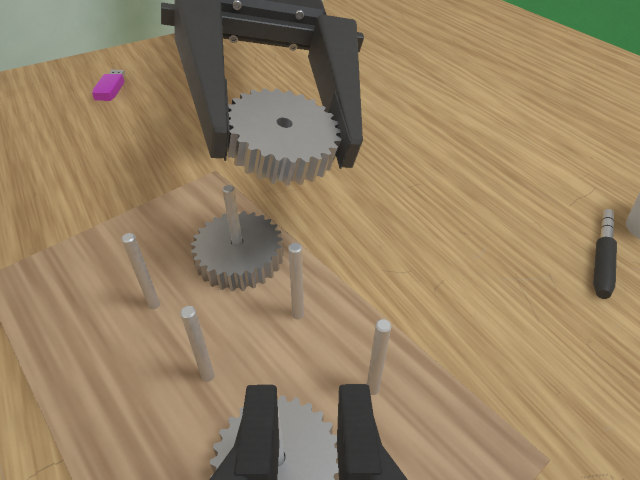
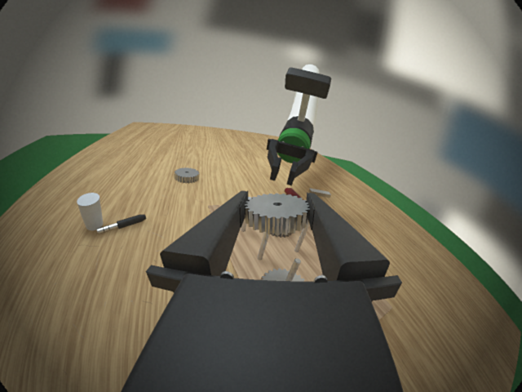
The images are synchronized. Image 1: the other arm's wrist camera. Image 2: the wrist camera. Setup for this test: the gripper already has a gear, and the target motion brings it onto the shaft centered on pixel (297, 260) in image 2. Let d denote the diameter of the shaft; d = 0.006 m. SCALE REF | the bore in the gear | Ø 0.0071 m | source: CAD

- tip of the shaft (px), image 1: (228, 187)
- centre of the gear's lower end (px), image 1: (279, 145)
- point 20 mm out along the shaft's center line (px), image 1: (222, 154)
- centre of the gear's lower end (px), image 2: (276, 218)
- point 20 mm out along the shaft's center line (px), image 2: (305, 242)
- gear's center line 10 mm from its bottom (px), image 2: (277, 207)
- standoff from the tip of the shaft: 29.3 mm
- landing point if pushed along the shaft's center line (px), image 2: (268, 246)
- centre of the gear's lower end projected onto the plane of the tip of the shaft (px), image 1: (282, 196)
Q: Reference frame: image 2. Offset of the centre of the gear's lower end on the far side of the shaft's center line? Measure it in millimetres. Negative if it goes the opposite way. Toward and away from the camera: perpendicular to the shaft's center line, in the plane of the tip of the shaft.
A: 4.6
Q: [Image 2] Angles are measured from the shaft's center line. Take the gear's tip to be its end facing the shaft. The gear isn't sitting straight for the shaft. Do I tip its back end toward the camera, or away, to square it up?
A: Toward
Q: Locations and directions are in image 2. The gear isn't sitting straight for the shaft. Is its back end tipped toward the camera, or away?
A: Away
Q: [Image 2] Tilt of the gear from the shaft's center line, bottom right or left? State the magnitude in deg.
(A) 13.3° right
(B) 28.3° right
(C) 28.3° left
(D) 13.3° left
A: A
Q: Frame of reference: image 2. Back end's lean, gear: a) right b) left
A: b
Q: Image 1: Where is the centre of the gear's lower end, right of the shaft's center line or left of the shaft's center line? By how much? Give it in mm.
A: right, 26.3 mm
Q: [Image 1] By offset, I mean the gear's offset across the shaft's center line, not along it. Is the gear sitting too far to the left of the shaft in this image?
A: No
